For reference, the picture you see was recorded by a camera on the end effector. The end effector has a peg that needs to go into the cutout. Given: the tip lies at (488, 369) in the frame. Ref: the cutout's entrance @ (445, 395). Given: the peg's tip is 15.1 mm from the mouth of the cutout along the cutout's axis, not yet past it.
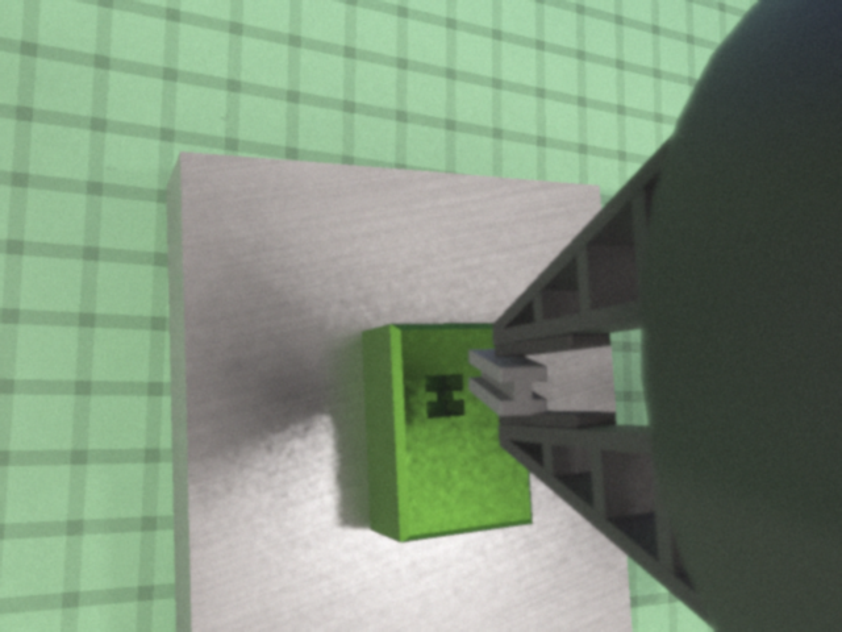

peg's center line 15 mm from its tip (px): (505, 379)
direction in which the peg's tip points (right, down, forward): [-0.13, -0.07, 0.99]
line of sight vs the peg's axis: 14.5 degrees
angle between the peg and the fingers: 17.6 degrees
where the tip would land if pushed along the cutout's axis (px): (456, 372)
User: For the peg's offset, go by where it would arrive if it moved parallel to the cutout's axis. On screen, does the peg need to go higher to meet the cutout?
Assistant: No
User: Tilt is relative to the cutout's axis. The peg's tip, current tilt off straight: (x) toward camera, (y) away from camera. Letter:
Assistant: y
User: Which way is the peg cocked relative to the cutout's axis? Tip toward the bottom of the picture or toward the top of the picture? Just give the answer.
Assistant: up
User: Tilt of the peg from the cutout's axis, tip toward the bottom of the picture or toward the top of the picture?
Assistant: up
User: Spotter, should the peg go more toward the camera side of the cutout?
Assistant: Yes
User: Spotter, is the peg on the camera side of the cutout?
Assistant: No
